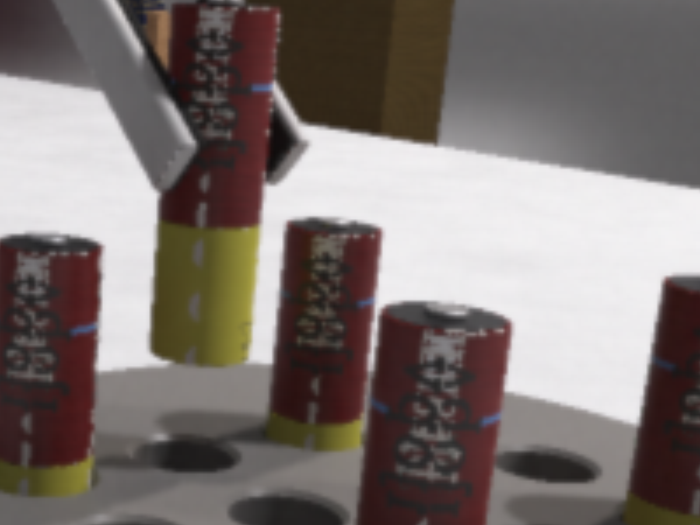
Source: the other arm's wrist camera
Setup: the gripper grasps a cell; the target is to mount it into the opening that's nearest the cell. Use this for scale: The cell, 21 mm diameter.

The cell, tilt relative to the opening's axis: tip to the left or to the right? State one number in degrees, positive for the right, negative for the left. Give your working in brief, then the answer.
Tip at [198, 353]
50 mm back along its center line: [217, 109]
If it were straight, that would be at [217, 109]
The difference has a component of 0.0 px to the right
At about 5.1 px/mm, that's 0.0 / 5.1 = 0.0 mm
Its back end leans asin(0.0 / 50) = 0° that way
Answer: 0

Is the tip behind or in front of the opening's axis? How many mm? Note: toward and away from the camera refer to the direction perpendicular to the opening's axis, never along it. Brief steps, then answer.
Tip at [198, 353], opening at [184, 452]
Gap along the axis ≈ 22.4 mm
Pushed straight in, it lands at [191, 455]
Its miss has a component of 2.9 px toward the viewer
Scale that way ≈ 1.59 px/mm
Offset = 2.9 / 1.59 = 1.8 mm
Answer: in front, 1.8 mm
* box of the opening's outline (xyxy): [132, 435, 235, 470]
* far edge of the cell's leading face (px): [199, 340]
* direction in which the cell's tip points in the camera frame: [-0.05, 0.96, 0.27]
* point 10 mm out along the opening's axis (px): [187, 407]
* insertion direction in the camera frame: [-0.05, 0.96, 0.27]
